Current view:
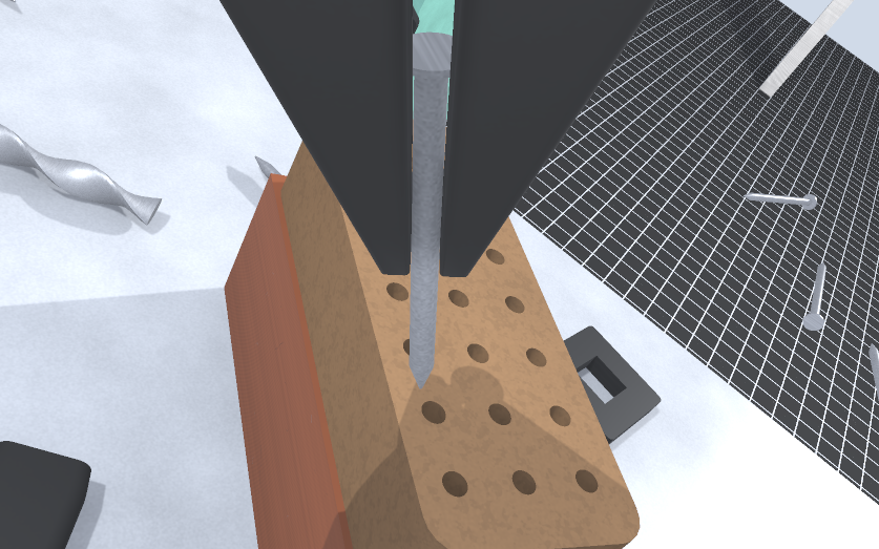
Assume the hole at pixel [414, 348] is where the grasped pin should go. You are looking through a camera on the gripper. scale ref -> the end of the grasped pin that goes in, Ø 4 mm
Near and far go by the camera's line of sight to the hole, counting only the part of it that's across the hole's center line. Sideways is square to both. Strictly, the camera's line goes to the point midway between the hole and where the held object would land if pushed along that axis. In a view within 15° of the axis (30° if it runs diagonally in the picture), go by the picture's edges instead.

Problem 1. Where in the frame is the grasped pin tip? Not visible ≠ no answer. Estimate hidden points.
(420, 387)

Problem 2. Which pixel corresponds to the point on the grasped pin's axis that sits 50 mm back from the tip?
(429, 137)

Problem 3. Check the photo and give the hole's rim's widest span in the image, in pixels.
25 px

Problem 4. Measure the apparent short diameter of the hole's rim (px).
17 px

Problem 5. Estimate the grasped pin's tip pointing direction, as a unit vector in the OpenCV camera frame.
[-0.04, 0.71, 0.71]

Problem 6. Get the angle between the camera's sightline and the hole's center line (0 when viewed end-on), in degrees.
47 degrees

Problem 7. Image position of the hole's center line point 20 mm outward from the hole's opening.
(463, 276)

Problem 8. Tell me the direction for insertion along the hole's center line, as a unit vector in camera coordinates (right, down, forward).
[-0.44, 0.65, 0.63]

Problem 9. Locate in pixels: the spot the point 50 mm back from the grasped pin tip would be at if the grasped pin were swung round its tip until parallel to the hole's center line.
(581, 165)

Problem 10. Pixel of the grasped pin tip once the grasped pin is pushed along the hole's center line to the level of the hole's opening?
(408, 404)

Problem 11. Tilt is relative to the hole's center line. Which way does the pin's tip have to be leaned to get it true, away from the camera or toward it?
Toward

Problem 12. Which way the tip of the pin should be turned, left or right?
It should be turned to the left.

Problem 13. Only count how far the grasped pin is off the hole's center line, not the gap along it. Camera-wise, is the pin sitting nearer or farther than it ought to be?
nearer
